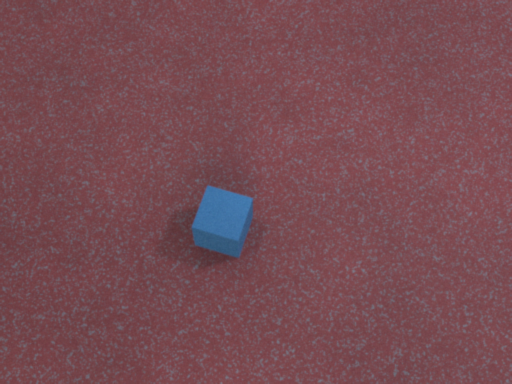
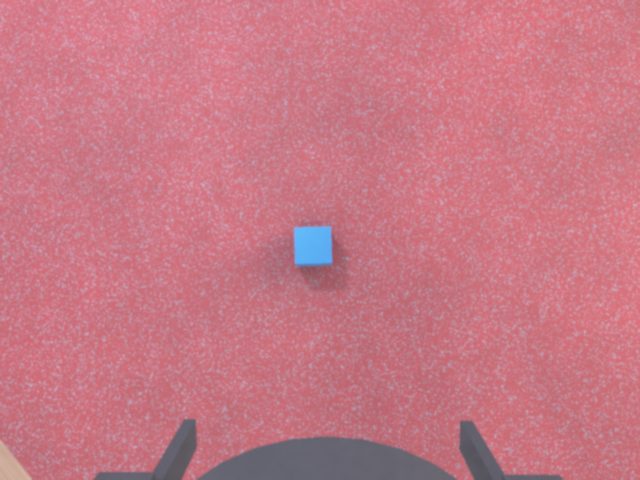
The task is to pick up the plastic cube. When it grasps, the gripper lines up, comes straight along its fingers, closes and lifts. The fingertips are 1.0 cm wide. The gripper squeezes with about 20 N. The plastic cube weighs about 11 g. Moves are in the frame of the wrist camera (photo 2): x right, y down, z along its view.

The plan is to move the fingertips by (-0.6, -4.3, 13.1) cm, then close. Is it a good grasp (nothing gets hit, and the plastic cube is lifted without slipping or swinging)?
No.

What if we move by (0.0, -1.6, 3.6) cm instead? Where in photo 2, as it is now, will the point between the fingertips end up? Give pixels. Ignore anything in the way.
(325, 351)

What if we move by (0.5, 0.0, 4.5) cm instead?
(337, 384)

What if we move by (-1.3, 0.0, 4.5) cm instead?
(294, 384)

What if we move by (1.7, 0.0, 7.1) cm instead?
(361, 365)

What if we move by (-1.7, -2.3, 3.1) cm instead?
(282, 335)
